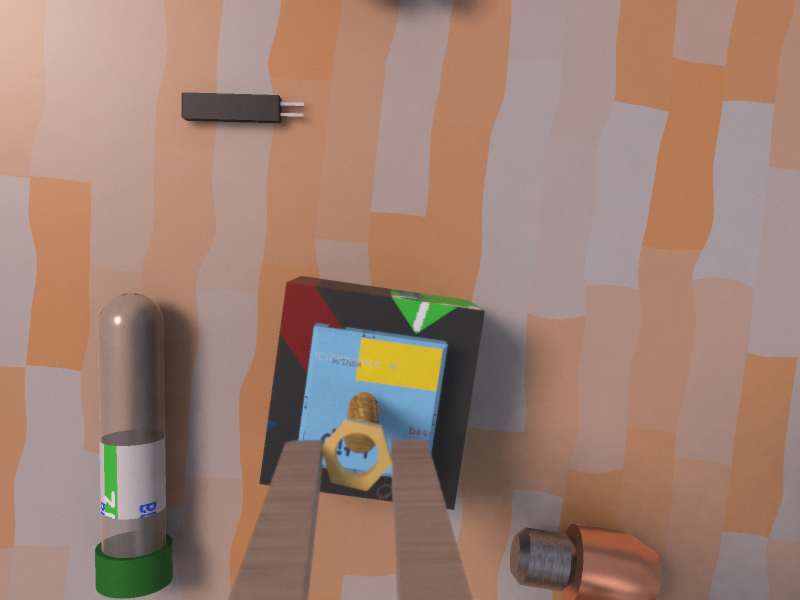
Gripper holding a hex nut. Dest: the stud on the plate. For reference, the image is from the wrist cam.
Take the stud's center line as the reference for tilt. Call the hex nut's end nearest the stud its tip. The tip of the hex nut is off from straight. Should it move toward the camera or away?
toward

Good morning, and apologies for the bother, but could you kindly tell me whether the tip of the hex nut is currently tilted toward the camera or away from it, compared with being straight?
Away

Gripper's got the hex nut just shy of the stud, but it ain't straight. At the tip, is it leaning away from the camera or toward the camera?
Away
